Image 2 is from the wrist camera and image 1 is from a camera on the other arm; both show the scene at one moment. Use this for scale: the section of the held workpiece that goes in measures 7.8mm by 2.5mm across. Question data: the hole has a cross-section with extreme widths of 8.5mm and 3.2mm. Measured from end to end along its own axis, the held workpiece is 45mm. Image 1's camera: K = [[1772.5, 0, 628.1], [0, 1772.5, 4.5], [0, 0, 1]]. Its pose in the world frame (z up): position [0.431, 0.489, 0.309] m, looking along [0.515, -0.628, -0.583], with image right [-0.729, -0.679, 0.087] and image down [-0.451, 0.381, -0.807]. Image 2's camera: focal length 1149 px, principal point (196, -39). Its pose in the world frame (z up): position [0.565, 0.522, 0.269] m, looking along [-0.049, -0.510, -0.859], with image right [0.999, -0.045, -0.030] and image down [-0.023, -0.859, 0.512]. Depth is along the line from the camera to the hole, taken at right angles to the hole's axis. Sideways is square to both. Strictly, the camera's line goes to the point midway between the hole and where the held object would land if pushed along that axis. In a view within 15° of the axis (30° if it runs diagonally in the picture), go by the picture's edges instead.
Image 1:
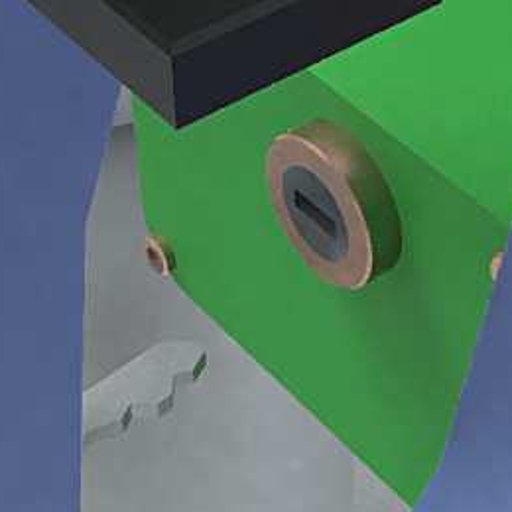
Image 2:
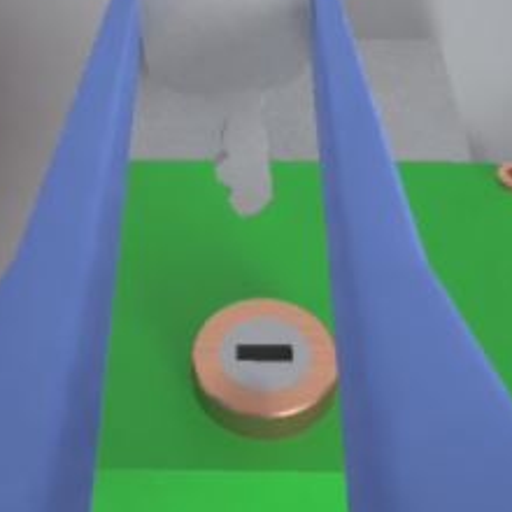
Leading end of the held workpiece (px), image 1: (199, 352)
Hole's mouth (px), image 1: (315, 213)
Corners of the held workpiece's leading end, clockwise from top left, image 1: (192, 340), (205, 350), (206, 364), (193, 354)
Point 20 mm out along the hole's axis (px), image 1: (182, 286)
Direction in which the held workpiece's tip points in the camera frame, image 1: [0.63, -0.41, 0.66]
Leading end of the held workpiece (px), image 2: (246, 208)
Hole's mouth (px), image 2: (264, 353)
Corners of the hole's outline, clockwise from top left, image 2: (236, 344), (292, 344), (293, 362), (236, 361)
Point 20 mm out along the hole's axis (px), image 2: (266, 255)
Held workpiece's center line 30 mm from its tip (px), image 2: (227, 42)
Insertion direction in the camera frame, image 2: [0.02, 0.86, 0.51]
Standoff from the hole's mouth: 20.0 mm
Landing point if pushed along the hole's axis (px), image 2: (246, 304)
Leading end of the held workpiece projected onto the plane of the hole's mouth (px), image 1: (328, 278)

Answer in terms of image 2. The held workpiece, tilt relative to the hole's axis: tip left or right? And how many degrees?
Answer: Right, 5°

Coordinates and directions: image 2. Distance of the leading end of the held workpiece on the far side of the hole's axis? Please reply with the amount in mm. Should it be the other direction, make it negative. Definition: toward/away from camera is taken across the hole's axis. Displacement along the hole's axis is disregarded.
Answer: 9.4

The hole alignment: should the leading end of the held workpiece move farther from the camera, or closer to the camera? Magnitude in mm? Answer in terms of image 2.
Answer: Closer, 9.4 mm

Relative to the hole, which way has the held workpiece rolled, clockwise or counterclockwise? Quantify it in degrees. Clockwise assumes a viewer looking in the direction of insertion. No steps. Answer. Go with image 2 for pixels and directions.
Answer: 0°
